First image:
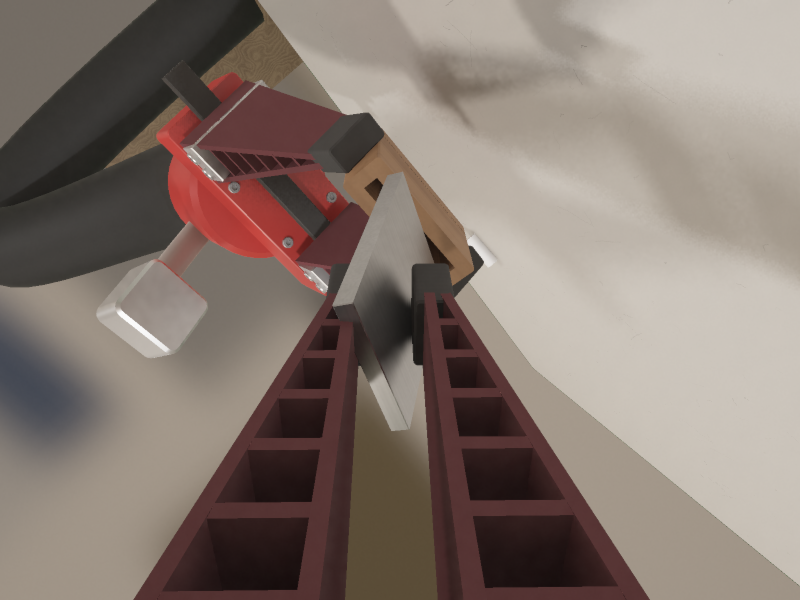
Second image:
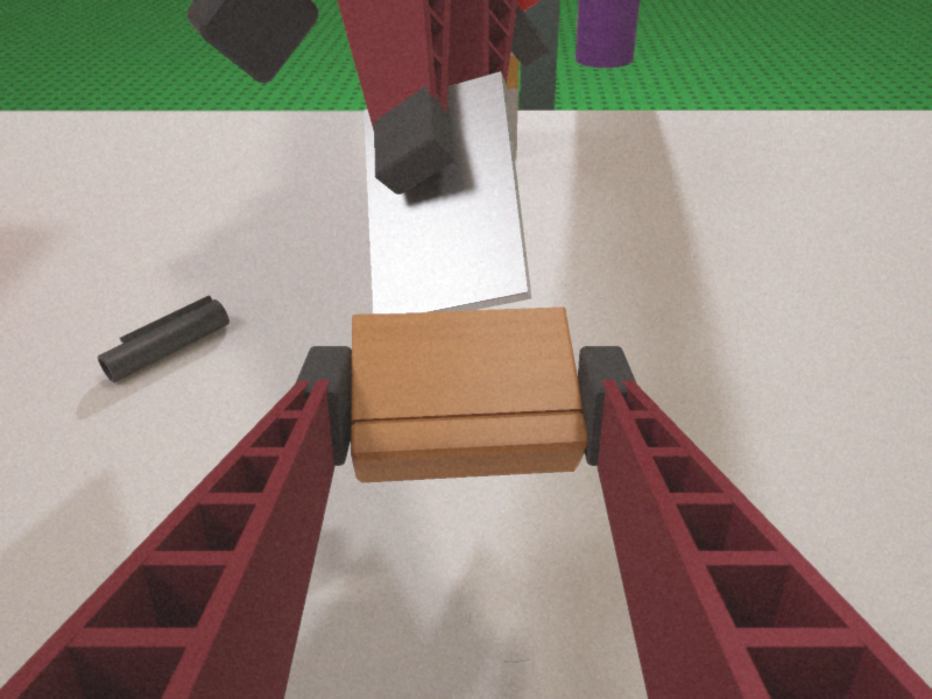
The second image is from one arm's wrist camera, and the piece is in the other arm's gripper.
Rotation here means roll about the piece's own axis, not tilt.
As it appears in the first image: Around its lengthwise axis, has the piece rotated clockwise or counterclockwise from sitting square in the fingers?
Counterclockwise
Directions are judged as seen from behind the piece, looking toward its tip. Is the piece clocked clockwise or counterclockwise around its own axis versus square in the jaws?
Counterclockwise
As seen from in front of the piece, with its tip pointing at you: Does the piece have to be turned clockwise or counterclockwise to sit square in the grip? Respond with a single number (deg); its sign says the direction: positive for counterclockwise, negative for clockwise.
+19
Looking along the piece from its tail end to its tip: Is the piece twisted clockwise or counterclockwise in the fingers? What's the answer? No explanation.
Counterclockwise
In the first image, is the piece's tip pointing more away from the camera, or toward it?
Away
